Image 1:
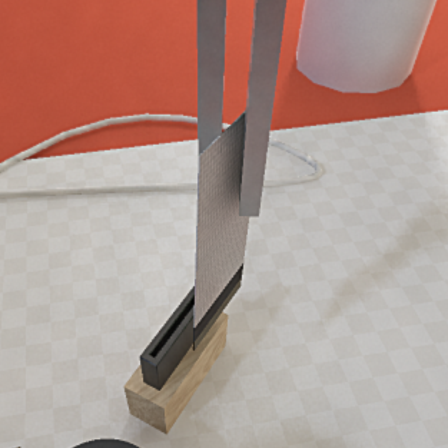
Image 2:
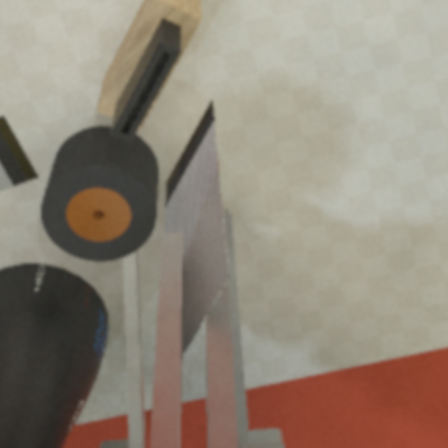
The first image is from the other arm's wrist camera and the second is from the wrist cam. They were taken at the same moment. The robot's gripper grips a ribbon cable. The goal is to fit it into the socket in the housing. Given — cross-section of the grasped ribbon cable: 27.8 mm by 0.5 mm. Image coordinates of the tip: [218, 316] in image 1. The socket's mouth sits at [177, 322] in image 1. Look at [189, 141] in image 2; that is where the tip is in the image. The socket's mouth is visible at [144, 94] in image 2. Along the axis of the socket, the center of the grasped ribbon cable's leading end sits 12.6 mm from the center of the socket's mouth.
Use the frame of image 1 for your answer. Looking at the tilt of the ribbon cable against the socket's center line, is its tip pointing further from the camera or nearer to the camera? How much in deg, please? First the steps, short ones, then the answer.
Tip at [218, 316]
50 mm back along its center line: [231, 164]
If it were straight, that would be at [227, 170]
The difference has a component of 6.9 px further from the camera
At about 3.0 px/mm, that's 6.9 / 3.0 = 2.3 mm
Its back end leans asin(2.3 / 50) = 3° that way, so its tip points nearer to the camera
So: 3° nearer
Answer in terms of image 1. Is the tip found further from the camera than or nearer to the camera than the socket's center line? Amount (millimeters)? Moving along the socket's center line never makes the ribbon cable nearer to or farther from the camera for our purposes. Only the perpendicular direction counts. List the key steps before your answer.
Image 1: tip at [218, 316], socket at [177, 322]
Image 2: tip at [189, 141], socket at [144, 94]
Let g be the gap along the axis, d the offset away from image 1's camera, and s the offset to the right in image 1
s ≈ 12.2 mm
In image 1 it looks 1.1 mm out along the axis: 0.59 g + 0.8 d - 0.05 s = 1.1
In image 2 it looks 11.1 mm out along the axis: 0.55 g - 0.83 d - 0.14 s = 11.1
Solving: g = 12.5 mm, d = -7.1 mm
So: 7.1 mm nearer
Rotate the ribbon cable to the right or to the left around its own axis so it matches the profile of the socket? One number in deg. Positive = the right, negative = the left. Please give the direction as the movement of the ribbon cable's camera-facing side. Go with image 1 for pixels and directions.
0
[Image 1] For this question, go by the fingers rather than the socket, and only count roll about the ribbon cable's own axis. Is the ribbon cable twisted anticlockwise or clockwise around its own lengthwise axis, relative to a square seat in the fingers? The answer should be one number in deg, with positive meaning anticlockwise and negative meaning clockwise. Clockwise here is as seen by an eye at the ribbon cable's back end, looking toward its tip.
-26
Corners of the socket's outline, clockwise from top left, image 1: [198, 290], [202, 292], [154, 357], [149, 354]
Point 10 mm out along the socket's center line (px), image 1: [176, 302]
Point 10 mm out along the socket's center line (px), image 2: [142, 115]
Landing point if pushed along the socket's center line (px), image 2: [188, 114]
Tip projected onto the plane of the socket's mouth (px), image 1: [216, 341]
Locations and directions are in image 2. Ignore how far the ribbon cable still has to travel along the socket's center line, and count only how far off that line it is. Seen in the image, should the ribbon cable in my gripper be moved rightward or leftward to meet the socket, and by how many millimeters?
Leftward, 12.9 mm
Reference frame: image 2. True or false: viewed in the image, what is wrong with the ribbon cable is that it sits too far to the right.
True
